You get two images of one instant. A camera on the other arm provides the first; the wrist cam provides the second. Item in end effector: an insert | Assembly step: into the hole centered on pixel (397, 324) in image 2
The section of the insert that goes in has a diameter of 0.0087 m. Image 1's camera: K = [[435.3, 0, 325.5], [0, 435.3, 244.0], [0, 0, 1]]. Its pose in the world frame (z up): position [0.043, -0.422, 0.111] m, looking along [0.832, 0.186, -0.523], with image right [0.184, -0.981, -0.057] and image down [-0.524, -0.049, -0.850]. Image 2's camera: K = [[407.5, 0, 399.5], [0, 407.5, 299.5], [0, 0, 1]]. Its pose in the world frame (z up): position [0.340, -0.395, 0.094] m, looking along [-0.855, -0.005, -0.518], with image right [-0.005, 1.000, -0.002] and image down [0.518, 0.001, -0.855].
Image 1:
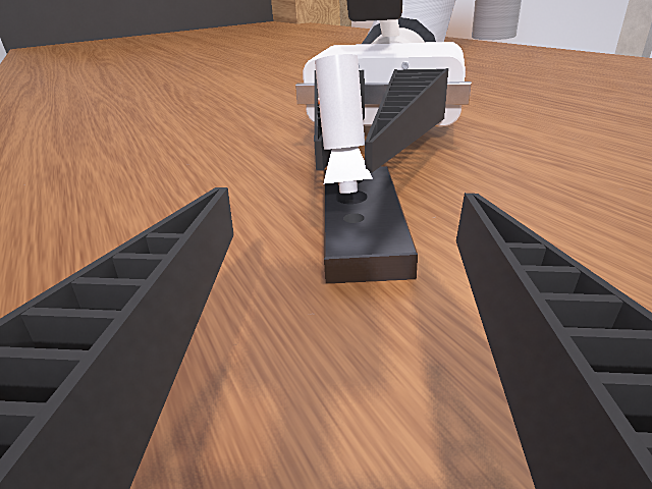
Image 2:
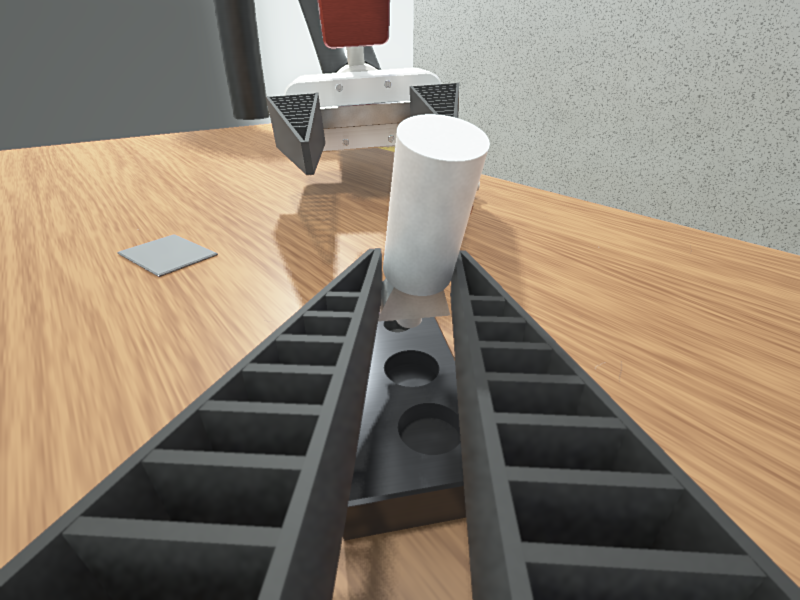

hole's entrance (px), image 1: (353, 218)
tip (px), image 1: (348, 191)
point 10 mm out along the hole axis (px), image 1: (353, 198)
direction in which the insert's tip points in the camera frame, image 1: [0.11, 0.97, 0.23]
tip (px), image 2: (408, 317)
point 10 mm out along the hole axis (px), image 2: (397, 299)
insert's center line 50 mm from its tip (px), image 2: (435, 179)
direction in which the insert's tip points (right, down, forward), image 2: [-0.10, 0.66, 0.74]
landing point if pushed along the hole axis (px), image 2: (408, 340)
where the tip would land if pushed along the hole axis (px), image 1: (349, 208)
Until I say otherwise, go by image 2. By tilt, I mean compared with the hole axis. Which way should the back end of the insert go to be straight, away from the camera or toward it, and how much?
Away from the camera, 17 degrees.
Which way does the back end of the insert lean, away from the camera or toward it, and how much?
Toward the camera, 17 degrees.
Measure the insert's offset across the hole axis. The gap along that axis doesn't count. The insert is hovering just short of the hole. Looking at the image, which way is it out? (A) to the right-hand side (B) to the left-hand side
A
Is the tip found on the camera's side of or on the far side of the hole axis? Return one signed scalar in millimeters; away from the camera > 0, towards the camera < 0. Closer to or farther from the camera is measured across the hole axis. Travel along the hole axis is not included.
-9.5
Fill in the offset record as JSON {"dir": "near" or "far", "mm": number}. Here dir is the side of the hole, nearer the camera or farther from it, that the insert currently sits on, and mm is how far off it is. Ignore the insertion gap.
{"dir": "near", "mm": 9.5}
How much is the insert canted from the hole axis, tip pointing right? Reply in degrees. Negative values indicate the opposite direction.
-6
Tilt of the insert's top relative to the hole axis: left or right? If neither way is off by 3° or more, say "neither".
right
